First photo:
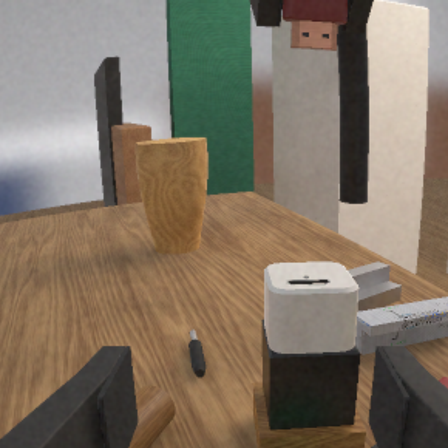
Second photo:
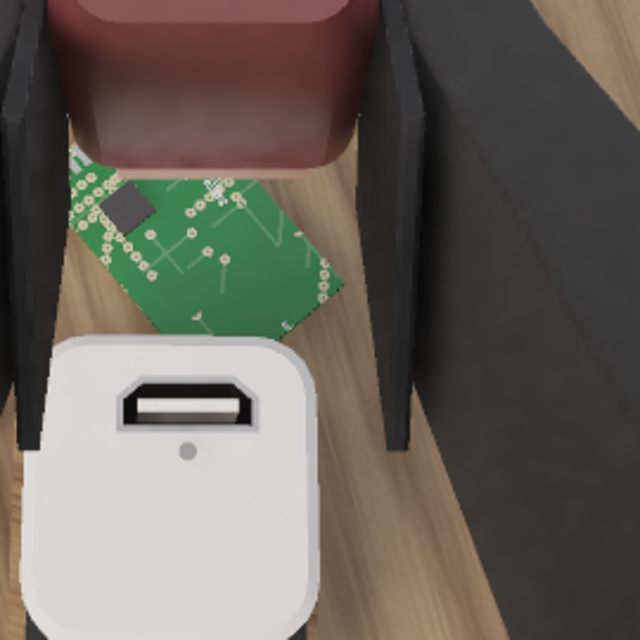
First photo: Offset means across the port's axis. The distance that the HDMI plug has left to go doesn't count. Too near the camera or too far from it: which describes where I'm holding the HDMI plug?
Too near the camera.

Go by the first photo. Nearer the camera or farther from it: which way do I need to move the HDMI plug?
Farther from it.

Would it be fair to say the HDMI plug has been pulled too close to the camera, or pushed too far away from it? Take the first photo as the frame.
pulled

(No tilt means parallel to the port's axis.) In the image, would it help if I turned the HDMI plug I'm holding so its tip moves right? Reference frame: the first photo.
Yes

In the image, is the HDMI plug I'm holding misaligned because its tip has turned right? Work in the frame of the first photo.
No

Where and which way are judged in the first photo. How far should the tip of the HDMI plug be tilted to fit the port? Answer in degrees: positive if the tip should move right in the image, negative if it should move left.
+2°

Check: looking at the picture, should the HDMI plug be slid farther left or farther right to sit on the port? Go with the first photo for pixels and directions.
Farther left

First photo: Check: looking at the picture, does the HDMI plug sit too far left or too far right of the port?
Too far right

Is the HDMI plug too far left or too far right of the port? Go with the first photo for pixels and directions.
right
